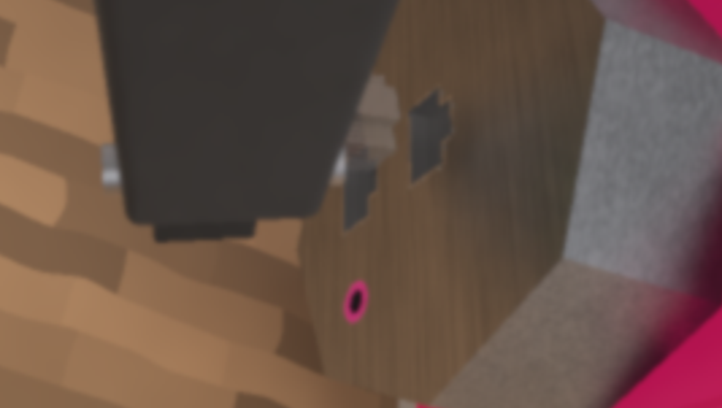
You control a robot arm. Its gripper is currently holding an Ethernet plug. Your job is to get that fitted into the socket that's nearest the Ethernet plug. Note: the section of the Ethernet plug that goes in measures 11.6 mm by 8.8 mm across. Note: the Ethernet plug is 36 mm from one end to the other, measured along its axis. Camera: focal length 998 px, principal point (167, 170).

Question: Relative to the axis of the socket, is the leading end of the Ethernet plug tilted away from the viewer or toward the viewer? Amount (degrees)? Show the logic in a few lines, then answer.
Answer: If it were straight, the Ethernet plug would be seen about 63° from end-on
It's seen about 61° from end-on
Its rear end leans 63 - 61 = 2° toward the viewer, so its leading end points away from the viewer
Answer: away, 2 degrees
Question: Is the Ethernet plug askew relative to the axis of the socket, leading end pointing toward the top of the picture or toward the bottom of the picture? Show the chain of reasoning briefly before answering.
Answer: Leading end at (378, 124)
10 mm back along its center line: (314, 114)
If it were straight, that would be at (315, 104)
The difference has a component of 10.8 px toward the bottom of the picture
At about 7.4 px/mm, that's 10.8 / 7.4 = 1.5 mm
Its rear end leans asin(1.5 / 10) = 9° that way, so its leading end points toward the top of the picture
Answer: up
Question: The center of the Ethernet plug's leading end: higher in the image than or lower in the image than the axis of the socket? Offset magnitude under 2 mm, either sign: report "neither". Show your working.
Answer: Leading end at (378, 124), socket at (425, 136)
Gap along the axis ≈ 7.1 mm
Pushed straight in, it lands at (422, 138)
Its miss has a component of 3.2 px toward the bottom of the picture
Scale that way ≈ 7.16 px/mm
Offset = 3.2 / 7.16 = 0.4 mm
Answer: neither
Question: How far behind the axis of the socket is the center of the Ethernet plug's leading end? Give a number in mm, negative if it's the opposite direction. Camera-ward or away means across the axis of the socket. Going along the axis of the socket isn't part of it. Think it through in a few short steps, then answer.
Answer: Leading end at (378, 124), socket at (425, 136)
Gap along the axis ≈ 7.1 mm
Pushed straight in, it lands at (422, 138)
Its miss has a component of 2.0 px away from the viewer
Scale that way ≈ 3.64 px/mm
Offset = 2.0 / 3.64 = 0.5 mm
Answer: +0.5
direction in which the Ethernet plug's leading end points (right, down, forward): [0.94, 0.11, 0.31]
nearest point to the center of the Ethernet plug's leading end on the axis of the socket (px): (381, 121)
